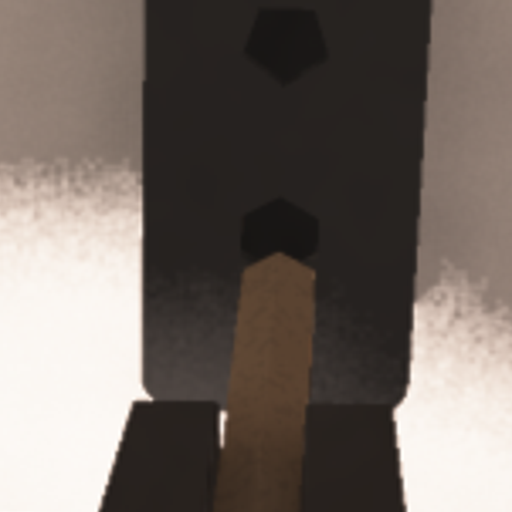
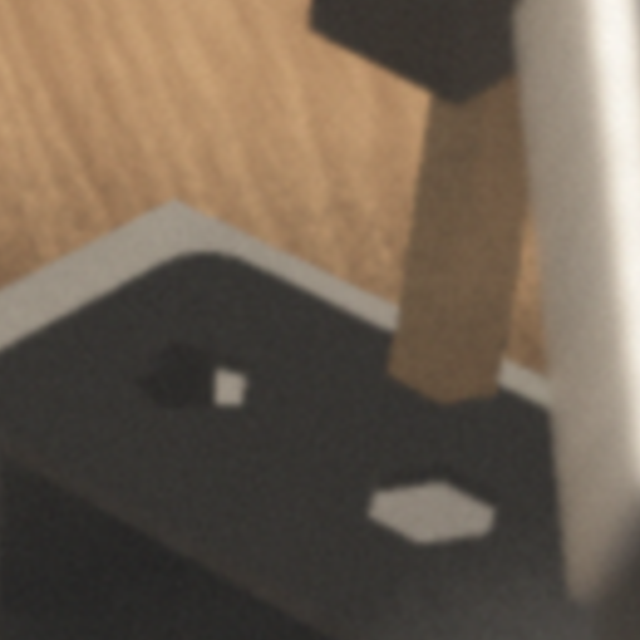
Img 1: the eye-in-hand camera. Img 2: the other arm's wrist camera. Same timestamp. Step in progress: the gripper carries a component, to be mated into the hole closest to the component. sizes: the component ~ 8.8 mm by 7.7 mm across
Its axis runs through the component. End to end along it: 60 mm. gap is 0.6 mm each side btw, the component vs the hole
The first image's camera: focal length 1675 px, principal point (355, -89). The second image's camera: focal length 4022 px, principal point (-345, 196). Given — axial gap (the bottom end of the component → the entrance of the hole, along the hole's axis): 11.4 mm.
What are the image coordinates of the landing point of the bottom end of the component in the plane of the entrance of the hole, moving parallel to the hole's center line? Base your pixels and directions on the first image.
(283, 238)
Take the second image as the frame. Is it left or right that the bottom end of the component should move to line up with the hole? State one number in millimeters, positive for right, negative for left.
0
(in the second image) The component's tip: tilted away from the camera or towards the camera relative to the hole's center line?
away
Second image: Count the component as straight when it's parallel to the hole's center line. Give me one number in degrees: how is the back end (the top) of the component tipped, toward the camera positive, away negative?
+3°
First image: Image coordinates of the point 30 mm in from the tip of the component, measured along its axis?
(263, 467)
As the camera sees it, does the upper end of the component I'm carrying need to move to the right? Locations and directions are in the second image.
No
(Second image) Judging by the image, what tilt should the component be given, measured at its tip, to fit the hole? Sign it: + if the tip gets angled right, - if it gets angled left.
4°
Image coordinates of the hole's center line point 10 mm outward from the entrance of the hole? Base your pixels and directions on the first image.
(275, 278)
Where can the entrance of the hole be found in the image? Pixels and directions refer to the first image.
(279, 237)
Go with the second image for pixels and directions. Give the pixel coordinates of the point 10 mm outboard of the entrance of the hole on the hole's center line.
(440, 388)
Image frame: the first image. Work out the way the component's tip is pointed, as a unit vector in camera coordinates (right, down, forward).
[0.01, -0.35, 0.94]
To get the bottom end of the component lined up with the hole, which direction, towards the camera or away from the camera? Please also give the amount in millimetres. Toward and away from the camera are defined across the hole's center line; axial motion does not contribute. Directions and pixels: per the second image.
0 mm
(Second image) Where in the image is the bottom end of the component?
(446, 369)
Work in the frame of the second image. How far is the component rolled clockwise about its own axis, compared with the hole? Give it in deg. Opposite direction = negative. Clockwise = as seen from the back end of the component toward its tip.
-2
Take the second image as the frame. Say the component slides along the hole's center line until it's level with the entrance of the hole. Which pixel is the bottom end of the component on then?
(436, 501)
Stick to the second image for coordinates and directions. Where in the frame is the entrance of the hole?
(432, 502)
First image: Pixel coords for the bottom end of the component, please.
(279, 285)
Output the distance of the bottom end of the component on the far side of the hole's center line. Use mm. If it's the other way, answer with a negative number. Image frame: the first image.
0
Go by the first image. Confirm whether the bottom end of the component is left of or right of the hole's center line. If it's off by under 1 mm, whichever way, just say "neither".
neither
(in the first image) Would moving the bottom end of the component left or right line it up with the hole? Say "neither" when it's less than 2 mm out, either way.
neither
